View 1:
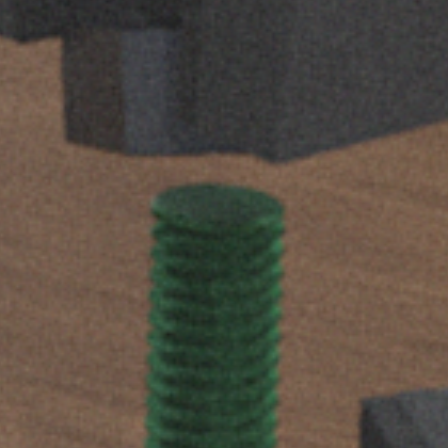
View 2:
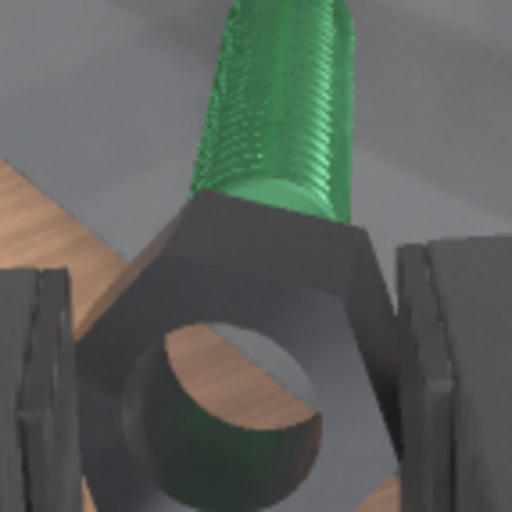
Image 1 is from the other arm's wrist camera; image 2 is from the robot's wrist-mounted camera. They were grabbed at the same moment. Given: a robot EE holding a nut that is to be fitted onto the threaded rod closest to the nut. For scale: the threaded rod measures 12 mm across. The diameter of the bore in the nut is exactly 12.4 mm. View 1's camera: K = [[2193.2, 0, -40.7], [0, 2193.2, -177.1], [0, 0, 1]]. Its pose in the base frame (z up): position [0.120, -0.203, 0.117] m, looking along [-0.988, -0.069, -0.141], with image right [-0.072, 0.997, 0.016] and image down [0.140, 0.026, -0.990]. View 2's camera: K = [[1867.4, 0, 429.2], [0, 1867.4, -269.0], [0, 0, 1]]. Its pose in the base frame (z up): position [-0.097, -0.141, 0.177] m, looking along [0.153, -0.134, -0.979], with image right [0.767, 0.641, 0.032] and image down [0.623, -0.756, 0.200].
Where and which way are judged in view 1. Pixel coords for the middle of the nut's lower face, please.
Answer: [194, 141]

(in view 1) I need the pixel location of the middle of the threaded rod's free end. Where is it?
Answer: [218, 202]

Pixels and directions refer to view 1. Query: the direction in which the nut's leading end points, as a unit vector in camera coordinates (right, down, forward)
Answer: [0.03, 1.00, -0.02]

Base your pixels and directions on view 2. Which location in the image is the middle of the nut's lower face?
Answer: [257, 341]

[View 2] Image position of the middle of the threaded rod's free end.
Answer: [263, 257]

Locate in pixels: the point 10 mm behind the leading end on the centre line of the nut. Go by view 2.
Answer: [221, 418]

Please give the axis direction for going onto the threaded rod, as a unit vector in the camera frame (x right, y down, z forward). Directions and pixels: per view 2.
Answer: [-0.03, -0.20, 0.98]

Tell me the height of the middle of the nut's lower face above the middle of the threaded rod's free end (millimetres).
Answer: 5.9

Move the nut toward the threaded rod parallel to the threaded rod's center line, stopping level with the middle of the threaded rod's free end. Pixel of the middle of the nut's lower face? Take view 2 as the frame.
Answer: [262, 296]

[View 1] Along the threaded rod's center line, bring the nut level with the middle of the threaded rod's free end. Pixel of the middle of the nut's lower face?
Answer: [192, 207]

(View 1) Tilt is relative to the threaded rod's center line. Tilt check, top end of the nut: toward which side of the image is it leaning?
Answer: Left

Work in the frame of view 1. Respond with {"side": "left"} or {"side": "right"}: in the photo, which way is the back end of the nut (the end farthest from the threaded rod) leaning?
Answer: {"side": "left"}

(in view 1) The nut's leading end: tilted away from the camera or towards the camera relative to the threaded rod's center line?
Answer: towards

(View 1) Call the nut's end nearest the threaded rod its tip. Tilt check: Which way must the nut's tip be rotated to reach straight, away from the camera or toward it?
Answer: The tip must be rotated 9° away from the camera.

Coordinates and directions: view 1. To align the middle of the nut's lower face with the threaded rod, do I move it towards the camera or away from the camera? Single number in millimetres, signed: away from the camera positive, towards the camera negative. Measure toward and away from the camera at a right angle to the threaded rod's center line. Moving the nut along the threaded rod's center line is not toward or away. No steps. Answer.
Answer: 1.9

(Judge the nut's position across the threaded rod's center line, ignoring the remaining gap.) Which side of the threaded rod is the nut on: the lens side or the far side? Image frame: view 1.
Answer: the lens side

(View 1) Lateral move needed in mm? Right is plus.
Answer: 2.2 mm

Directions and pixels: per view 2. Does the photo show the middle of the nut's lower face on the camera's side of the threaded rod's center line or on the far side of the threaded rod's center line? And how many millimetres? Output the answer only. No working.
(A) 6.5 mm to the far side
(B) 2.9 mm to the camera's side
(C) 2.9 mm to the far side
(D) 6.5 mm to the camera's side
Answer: C

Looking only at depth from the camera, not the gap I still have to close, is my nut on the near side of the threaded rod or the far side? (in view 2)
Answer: It's on the far side.
